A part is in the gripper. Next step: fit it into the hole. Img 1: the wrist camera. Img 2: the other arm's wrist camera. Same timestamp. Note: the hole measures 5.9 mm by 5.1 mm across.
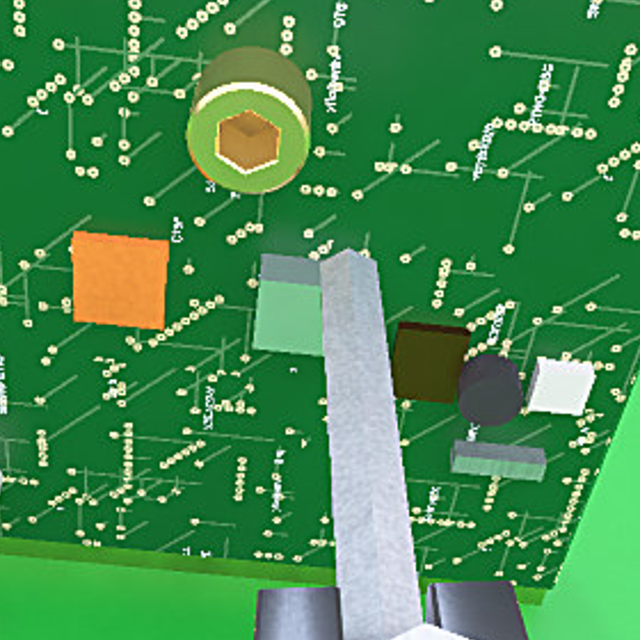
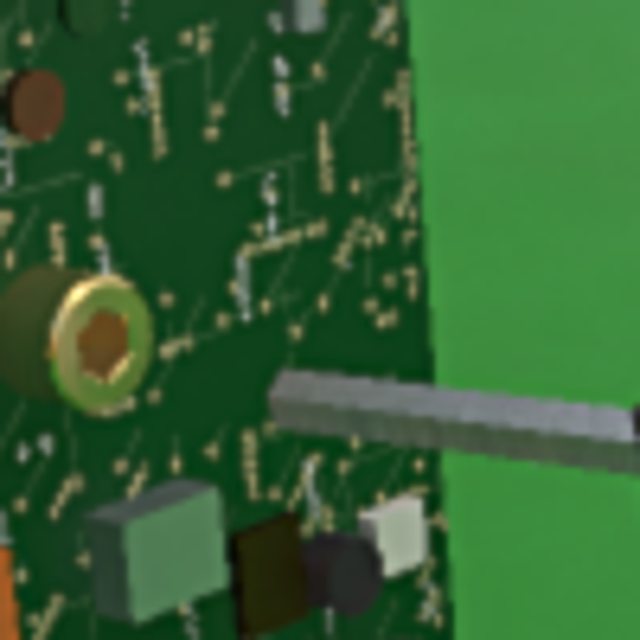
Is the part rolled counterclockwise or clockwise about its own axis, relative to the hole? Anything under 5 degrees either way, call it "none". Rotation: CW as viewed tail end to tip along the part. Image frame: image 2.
Counterclockwise
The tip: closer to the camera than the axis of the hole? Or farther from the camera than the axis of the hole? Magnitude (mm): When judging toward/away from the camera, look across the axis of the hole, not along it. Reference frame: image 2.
Farther, 10.9 mm
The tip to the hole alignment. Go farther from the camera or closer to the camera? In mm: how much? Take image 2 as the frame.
Closer, 10.9 mm
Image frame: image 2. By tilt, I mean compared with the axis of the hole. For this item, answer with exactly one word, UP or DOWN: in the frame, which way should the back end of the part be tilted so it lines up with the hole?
DOWN
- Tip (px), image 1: (348, 274)
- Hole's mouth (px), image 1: (247, 142)
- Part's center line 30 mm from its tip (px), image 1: (370, 524)
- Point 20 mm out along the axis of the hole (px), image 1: (230, 275)
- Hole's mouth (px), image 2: (104, 345)
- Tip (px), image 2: (288, 399)
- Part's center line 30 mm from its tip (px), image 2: (583, 436)
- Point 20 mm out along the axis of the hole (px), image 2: (281, 386)
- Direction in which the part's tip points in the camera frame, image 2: [-0.71, -0.10, 0.69]
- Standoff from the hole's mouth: 10.3 mm
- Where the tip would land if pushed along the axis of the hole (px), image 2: (199, 379)
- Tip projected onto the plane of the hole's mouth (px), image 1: (348, 208)
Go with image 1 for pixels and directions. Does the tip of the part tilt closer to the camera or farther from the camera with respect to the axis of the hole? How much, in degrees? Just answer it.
Farther, 4 degrees
